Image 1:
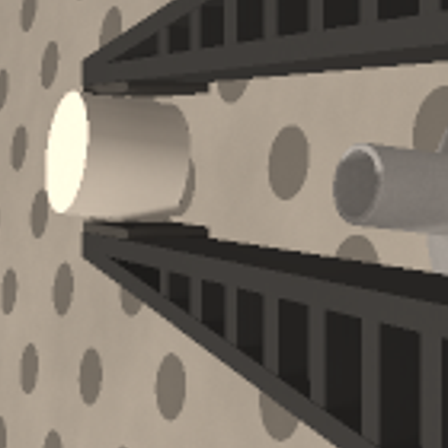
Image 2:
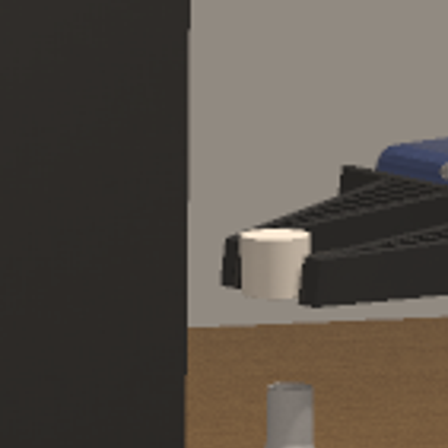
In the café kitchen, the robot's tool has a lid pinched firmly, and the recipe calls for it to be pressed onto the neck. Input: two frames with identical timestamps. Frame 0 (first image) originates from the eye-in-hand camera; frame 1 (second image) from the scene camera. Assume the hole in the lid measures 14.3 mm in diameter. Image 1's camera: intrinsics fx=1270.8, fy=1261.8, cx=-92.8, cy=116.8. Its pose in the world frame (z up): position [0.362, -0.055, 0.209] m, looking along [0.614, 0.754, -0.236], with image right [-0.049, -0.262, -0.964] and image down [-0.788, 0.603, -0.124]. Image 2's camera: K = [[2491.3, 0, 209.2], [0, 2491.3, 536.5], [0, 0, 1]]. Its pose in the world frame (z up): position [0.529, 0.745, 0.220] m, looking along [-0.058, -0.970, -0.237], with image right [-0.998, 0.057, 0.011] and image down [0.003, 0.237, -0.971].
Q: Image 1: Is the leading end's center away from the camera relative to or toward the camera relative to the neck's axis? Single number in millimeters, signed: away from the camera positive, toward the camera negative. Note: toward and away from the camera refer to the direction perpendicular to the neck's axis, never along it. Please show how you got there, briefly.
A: Image 1: leading end at [165, 163], neck at [356, 183]
Image 2: leading end at [275, 293], neck at [290, 386]
Let g be the gap along the axis, d the offset away from image 1's camera, and s the offset downward in image 1
s ≈ 0.6 mm
In image 1 it looks 27.4 mm out along the axis: 0.84 g + 0.55 d = 27.4
In image 2 it looks 24.7 mm out along the axis: 0.98 g - 0.15 d - 0.1 s = 24.7
Solving: g = 26.7 mm, d = 9.1 mm
=> 9.1
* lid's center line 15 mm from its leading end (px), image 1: [71, 152]
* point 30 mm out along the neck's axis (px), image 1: [172, 160]
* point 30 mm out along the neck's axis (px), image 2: [292, 277]
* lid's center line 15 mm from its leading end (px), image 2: [275, 237]
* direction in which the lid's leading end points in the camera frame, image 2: [0.01, 0.96, 0.27]
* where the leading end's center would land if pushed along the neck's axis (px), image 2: [273, 391]
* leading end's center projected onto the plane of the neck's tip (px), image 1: [321, 183]
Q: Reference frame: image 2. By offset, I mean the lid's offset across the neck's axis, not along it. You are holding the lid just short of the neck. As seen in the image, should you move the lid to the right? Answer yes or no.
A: Yes
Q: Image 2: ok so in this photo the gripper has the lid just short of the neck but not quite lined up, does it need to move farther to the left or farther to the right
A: farther to the right
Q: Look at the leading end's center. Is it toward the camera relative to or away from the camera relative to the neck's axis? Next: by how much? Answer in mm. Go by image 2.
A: toward, 8.1 mm
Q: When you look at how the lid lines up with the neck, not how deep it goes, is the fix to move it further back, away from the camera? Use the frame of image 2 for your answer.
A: Yes
